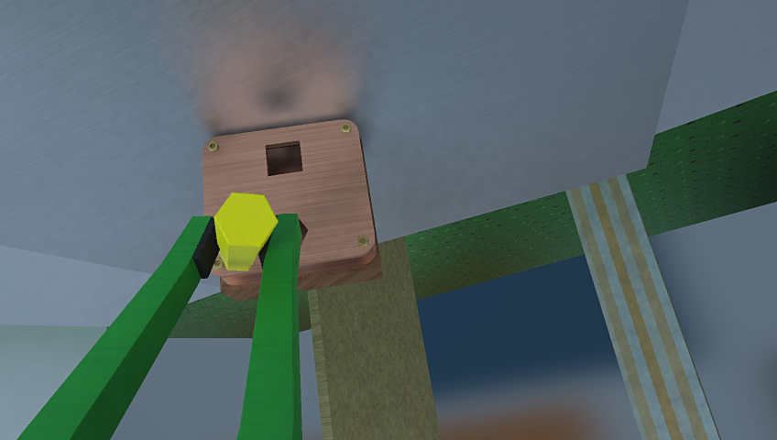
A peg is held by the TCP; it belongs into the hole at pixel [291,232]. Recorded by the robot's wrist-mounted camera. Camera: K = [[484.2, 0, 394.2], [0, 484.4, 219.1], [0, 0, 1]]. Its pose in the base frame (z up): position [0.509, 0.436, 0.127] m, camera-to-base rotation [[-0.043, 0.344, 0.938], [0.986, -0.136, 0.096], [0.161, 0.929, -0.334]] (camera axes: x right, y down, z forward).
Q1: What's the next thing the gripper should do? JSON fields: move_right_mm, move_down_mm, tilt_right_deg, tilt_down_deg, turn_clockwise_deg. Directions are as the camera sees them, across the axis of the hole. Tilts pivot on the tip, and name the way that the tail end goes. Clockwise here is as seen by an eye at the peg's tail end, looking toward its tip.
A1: {"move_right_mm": 16.0, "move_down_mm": -14.6, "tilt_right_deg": -19, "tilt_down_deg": -9, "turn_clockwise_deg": -8}

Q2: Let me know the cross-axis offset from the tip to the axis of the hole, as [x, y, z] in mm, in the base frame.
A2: [-0.7, 18.2, -11.8]

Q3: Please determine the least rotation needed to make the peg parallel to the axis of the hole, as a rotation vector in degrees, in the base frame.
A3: [0, -12, 17]

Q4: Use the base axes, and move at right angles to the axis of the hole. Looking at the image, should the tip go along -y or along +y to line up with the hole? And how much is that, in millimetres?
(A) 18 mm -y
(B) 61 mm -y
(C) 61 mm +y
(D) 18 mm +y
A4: D

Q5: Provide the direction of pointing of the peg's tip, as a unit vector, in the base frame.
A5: [0.95, -0.25, -0.20]

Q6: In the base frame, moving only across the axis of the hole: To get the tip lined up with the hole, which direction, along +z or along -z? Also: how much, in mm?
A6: -z, 12 mm
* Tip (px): (238, 254)
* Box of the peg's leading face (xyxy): [220, 237, 257, 271]
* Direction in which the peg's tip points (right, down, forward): [-0.32, 0.17, 0.93]
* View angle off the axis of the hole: 22°
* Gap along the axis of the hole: 17 mm
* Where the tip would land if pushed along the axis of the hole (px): (250, 265)
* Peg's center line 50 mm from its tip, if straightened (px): (188, 208)
